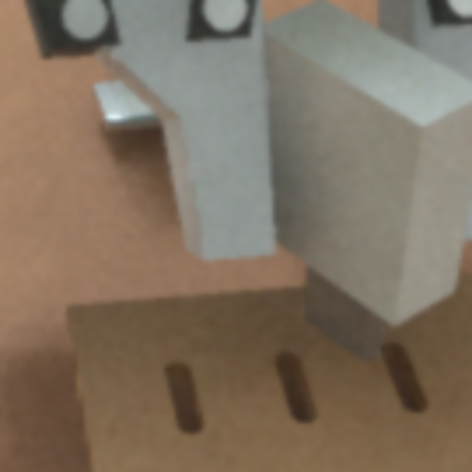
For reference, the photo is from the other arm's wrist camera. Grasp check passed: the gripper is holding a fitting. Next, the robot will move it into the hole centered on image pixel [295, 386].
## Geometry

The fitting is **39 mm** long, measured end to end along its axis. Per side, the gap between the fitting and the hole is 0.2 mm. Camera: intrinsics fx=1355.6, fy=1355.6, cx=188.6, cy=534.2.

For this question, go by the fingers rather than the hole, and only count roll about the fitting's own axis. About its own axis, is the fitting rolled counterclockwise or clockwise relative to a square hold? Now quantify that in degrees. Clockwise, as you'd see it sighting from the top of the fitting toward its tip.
Counterclockwise, 30°
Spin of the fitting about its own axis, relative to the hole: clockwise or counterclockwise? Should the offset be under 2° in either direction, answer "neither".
Counterclockwise
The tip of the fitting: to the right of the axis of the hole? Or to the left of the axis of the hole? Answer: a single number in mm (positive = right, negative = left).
5.0
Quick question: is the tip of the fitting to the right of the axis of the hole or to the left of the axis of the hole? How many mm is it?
Right, 5.0 mm
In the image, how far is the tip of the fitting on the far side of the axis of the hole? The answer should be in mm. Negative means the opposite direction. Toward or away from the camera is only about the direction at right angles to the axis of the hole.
10.6
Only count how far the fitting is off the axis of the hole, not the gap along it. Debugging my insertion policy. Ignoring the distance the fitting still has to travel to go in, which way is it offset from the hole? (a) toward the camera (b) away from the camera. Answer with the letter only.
b
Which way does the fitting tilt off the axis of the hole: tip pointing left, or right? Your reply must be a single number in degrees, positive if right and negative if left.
1
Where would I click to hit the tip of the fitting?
(340, 335)
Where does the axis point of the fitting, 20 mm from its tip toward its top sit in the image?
(354, 205)
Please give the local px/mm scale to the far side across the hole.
5.3
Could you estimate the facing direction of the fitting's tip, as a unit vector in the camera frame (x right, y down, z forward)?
[0.01, 0.65, 0.76]
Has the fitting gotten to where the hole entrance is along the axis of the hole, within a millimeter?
Yes
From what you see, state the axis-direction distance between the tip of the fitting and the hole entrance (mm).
0.3 mm
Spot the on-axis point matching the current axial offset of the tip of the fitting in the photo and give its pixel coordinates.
(295, 385)
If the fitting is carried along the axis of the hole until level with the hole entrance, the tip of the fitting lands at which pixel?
(340, 337)
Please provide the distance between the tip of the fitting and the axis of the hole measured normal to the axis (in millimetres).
11.7 mm
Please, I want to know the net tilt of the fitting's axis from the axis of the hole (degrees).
3°
